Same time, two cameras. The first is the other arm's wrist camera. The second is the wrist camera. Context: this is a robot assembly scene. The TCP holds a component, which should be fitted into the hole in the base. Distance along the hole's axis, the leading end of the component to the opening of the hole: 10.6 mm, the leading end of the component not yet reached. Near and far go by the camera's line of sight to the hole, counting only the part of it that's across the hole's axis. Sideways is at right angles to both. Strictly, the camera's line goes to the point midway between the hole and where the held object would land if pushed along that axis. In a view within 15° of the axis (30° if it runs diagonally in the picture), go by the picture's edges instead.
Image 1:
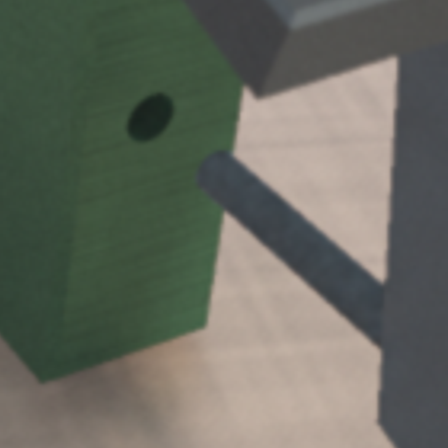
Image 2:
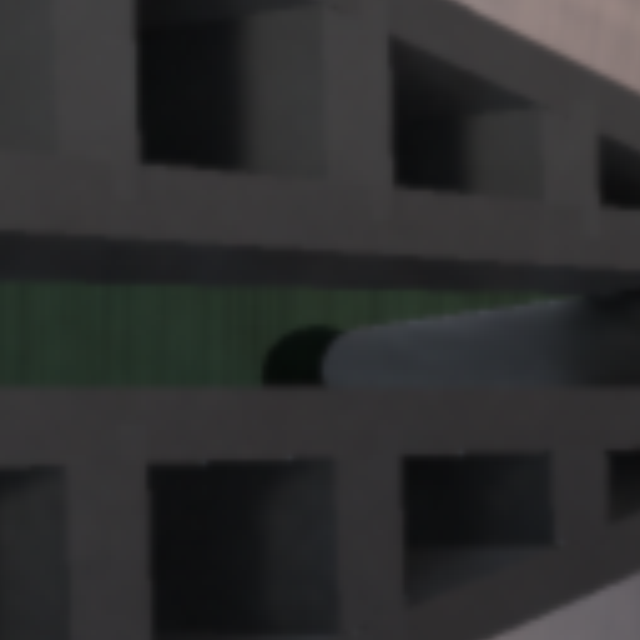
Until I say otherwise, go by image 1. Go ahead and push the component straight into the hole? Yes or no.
Yes. It's lined up and straight, so push it straight in.
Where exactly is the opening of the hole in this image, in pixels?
[150, 118]
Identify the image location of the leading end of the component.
[215, 170]
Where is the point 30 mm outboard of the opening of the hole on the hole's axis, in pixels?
[347, 296]
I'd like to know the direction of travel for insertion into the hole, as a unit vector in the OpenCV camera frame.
[-0.48, -0.43, 0.76]
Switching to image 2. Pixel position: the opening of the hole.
[319, 376]
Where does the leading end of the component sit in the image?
[372, 370]
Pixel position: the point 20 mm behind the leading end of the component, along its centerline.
[512, 355]
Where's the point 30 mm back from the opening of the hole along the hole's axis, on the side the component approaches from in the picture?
[530, 356]
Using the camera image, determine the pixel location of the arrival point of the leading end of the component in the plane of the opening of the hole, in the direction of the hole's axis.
[305, 376]
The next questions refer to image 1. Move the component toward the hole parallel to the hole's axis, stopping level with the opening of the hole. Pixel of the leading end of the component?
[151, 112]
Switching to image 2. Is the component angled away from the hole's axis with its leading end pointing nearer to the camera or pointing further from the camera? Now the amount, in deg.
1° further
